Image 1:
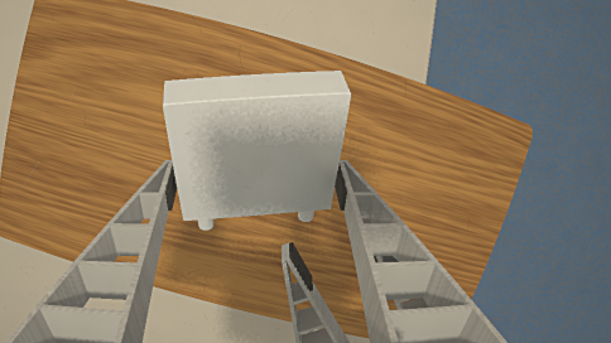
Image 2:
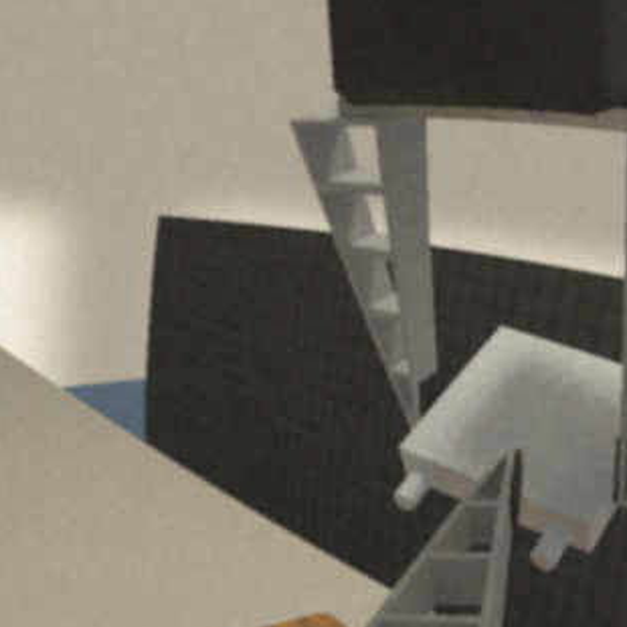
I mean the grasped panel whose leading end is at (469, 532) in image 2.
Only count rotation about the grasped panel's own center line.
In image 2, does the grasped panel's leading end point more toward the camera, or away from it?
Toward
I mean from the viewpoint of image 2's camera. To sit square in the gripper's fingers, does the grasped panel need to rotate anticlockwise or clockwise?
Anticlockwise
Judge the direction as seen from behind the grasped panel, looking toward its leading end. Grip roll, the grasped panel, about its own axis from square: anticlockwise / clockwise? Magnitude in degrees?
5.9 deg anticlockwise
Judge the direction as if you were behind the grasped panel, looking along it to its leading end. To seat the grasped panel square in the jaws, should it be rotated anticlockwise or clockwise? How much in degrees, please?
5.9 deg clockwise
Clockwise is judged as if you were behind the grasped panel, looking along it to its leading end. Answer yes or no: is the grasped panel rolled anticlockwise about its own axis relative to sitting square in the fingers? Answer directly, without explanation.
Yes
